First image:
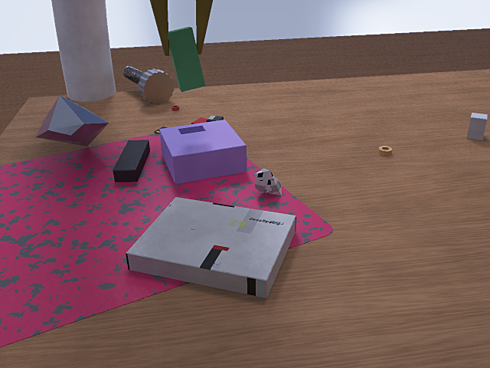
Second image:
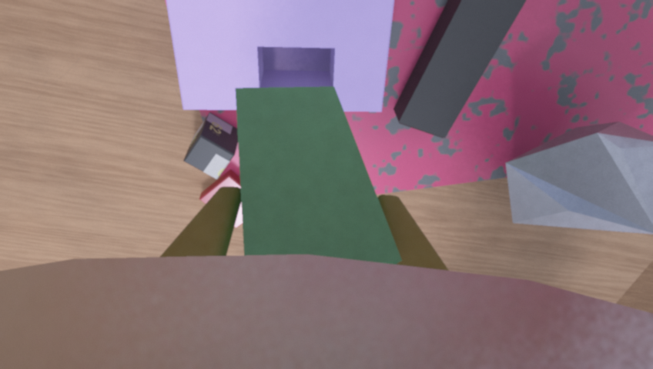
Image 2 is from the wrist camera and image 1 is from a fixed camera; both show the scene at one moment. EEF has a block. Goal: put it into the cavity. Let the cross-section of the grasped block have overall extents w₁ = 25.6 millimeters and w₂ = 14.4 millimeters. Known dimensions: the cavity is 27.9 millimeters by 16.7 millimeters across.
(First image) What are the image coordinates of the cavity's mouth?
(191, 129)
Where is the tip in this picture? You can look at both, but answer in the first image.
(192, 87)
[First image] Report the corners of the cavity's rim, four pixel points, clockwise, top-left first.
(177, 128), (202, 125), (205, 130), (181, 134)
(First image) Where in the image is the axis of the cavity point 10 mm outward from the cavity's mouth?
(191, 121)
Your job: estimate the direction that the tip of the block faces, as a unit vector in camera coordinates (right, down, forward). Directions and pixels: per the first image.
[0.19, 0.89, 0.41]
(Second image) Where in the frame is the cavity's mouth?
(296, 70)
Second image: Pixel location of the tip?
(285, 110)
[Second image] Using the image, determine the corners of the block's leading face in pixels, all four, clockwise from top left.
(235, 87), (334, 85), (329, 131), (238, 134)
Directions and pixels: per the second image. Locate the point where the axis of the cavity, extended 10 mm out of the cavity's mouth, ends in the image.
(296, 79)
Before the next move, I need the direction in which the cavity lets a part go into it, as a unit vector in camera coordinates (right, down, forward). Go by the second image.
[-0.05, -0.56, 0.83]
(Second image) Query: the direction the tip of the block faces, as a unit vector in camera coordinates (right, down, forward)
[-0.18, -0.65, 0.74]
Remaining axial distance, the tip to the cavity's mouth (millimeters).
49.5 mm
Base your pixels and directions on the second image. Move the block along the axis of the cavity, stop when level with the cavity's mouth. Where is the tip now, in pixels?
(288, 52)
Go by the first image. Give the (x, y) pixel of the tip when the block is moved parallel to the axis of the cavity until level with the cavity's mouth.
(195, 131)
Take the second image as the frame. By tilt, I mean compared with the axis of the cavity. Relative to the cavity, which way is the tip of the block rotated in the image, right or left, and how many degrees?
Left, 8 degrees
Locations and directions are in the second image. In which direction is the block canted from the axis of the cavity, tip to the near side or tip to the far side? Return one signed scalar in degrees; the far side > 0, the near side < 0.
-7
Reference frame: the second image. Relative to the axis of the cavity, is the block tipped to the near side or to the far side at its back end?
far side
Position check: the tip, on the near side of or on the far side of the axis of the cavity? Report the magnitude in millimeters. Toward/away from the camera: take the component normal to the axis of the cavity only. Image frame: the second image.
near side, 6.2 mm
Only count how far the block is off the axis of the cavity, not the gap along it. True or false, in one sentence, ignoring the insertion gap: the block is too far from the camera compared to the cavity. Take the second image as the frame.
False, it is not too far from the camera.
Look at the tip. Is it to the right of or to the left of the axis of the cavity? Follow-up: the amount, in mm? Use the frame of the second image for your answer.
left, 3.0 mm
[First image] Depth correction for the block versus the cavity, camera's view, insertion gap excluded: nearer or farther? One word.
farther
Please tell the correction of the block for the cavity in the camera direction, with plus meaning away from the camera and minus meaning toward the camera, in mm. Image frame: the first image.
+5.7 mm
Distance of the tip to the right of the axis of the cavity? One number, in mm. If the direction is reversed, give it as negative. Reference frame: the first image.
3.9
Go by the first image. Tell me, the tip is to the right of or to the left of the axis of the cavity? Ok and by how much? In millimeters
right, 3.9 mm
